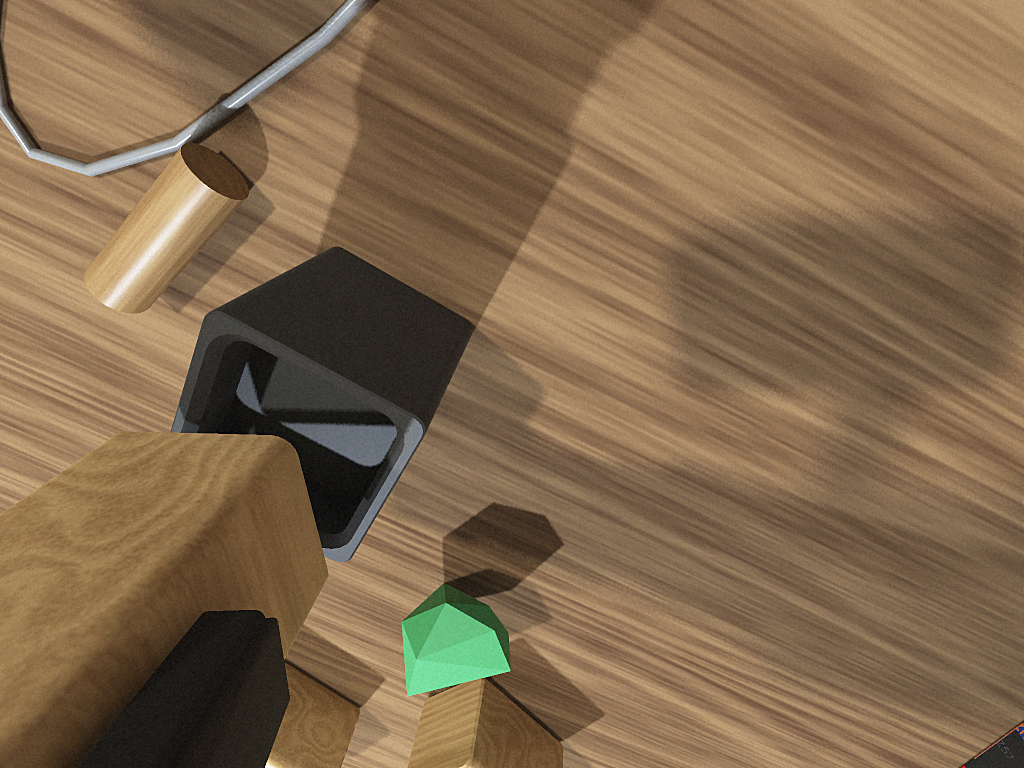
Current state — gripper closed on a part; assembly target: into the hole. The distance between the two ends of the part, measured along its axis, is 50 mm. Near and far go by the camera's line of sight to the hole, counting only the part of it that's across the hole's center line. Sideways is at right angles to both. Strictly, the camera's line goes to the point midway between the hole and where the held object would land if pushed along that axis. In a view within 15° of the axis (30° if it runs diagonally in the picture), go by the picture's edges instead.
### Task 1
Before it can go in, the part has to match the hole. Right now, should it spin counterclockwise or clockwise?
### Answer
clockwise
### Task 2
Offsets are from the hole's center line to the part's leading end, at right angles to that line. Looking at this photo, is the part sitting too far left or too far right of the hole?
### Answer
It's sitting too far left.
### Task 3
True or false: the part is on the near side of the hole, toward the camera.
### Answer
False
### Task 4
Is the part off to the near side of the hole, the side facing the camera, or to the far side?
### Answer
far
